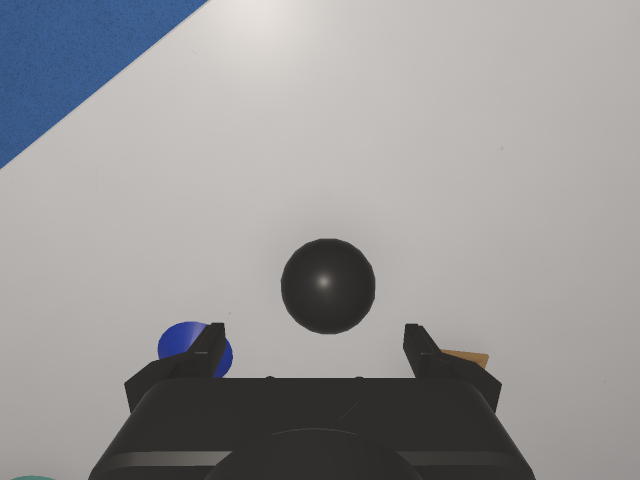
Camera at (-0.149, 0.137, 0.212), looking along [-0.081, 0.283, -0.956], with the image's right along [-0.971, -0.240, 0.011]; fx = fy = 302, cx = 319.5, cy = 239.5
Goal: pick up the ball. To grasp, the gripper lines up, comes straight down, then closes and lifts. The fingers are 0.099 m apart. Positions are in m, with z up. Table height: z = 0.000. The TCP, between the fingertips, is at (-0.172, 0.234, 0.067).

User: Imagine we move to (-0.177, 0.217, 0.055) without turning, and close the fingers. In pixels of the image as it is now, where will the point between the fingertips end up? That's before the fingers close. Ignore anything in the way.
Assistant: (331, 300)

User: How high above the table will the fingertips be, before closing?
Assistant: 0.055 m

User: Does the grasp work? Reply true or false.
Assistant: false

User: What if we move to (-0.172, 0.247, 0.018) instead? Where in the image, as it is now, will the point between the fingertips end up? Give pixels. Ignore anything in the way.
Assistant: (311, 309)

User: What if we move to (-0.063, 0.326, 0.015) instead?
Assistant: (151, 366)

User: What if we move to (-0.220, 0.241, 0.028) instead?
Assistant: (380, 324)
